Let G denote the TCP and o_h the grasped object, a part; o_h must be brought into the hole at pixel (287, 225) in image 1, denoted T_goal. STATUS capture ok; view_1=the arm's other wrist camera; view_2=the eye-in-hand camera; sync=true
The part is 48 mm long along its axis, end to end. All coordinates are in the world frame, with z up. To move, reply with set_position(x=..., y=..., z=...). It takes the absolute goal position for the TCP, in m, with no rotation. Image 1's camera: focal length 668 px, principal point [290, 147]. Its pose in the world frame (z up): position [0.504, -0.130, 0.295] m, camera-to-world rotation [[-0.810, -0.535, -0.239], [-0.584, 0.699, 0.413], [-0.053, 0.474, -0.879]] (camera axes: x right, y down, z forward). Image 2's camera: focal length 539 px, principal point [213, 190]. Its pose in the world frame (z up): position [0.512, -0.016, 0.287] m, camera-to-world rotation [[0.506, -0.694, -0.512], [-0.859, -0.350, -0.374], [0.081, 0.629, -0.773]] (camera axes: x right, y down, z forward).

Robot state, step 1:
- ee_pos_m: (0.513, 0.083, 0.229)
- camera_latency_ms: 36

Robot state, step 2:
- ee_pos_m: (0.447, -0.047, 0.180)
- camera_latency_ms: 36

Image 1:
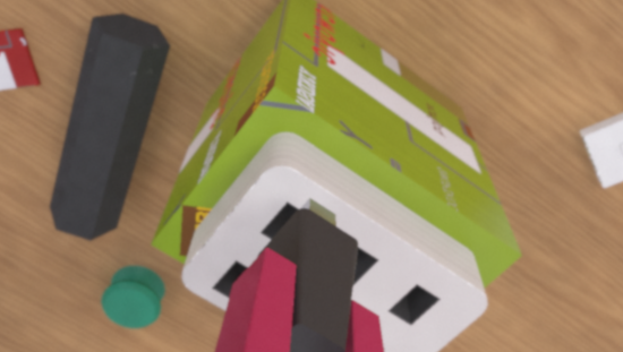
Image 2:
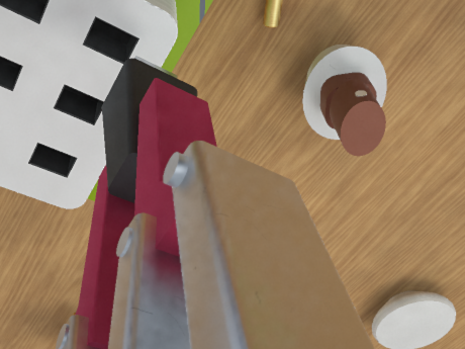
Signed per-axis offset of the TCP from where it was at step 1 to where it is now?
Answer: (-0.066, -0.130, -0.049)
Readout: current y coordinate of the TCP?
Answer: -0.047 m
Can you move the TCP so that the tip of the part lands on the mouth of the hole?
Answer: set_position(x=0.446, y=-0.035, z=0.168)
